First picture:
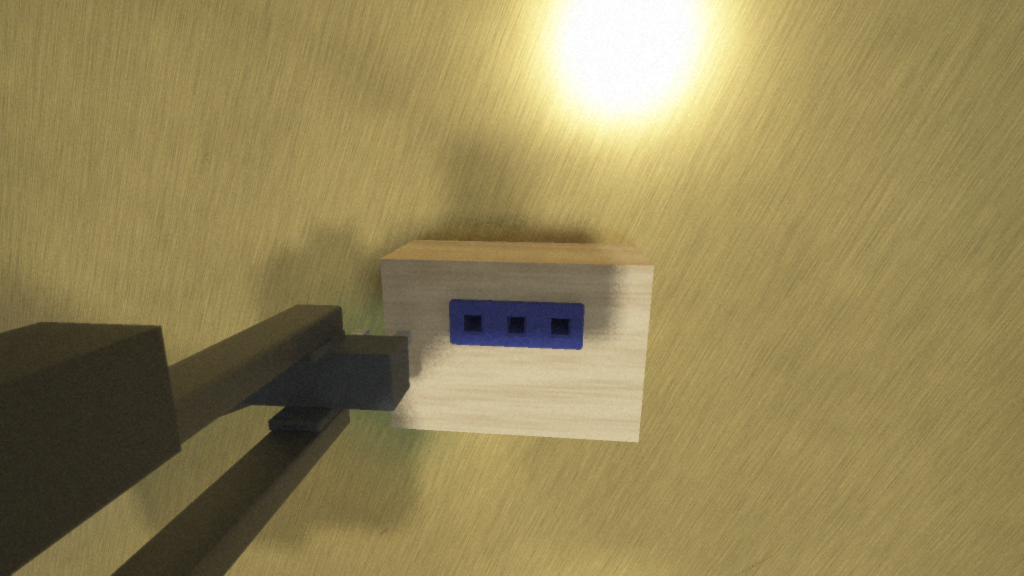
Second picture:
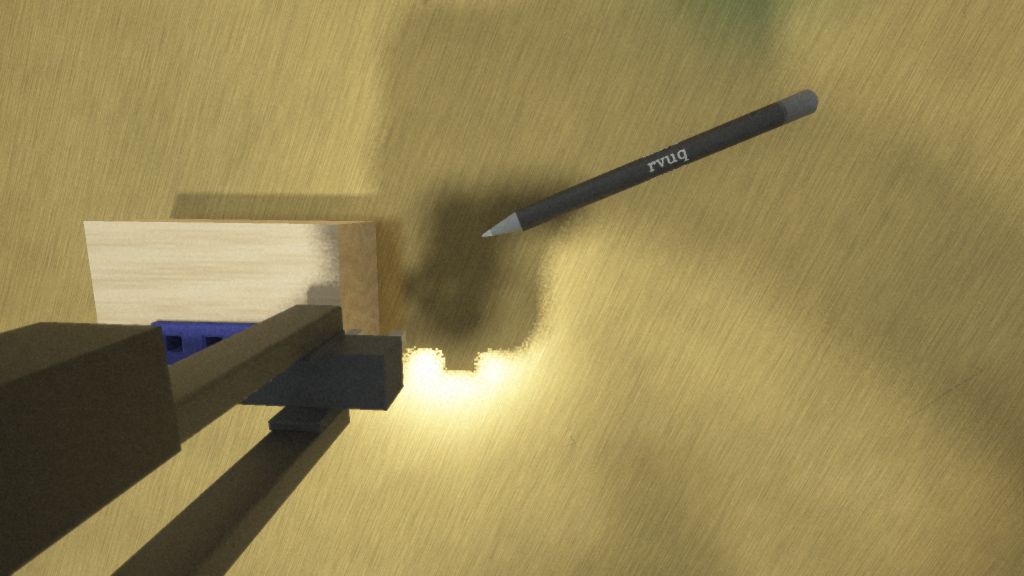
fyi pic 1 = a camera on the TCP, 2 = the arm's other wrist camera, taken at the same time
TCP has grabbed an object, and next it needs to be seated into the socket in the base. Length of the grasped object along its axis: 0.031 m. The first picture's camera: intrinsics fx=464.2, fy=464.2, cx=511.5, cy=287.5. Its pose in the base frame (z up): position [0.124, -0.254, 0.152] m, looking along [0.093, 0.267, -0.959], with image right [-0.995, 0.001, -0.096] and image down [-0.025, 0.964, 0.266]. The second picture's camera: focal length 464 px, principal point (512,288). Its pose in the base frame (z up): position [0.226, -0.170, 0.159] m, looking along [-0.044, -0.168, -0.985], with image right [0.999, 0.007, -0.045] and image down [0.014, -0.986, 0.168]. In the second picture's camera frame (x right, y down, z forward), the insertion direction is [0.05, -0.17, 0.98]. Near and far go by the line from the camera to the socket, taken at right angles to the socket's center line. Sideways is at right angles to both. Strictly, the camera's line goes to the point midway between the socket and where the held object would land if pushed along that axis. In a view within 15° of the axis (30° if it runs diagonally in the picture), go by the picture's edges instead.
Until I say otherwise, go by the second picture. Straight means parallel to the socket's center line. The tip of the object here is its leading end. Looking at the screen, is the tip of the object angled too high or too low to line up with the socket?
Too high
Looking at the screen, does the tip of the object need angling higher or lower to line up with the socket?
Lower
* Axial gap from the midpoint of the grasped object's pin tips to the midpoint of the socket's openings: 0.06 cm
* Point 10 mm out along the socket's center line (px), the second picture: (187,356)
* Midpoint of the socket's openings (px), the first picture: (515,325)
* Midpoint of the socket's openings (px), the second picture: (212,345)
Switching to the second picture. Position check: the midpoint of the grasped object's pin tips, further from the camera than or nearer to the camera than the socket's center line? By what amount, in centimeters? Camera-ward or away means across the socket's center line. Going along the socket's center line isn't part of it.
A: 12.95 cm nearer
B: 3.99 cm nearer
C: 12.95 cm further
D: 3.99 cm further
B
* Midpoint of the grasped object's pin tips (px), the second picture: (358,335)
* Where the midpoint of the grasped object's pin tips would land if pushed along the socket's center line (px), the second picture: (358,334)
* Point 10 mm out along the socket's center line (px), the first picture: (511,339)
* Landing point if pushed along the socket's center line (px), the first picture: (364,334)
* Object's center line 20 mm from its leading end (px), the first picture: (331,361)
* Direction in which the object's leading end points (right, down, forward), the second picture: [0.07, -0.22, 0.97]
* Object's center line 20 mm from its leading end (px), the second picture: (325,361)
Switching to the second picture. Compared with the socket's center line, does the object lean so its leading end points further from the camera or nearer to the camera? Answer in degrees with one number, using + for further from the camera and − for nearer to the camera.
-3
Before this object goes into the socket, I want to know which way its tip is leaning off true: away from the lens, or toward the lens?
Toward the lens
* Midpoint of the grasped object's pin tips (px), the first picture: (363,335)
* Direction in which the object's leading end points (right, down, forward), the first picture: [0.07, -0.22, 0.97]
